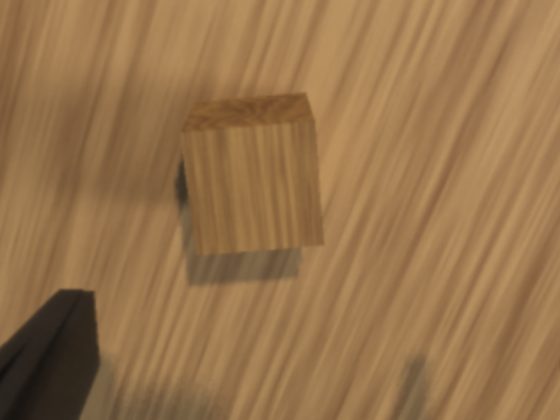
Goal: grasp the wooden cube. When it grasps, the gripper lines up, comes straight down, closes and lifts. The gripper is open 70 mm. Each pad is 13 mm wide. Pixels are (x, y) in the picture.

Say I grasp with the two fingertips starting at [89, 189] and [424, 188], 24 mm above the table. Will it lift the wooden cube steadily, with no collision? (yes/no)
yes
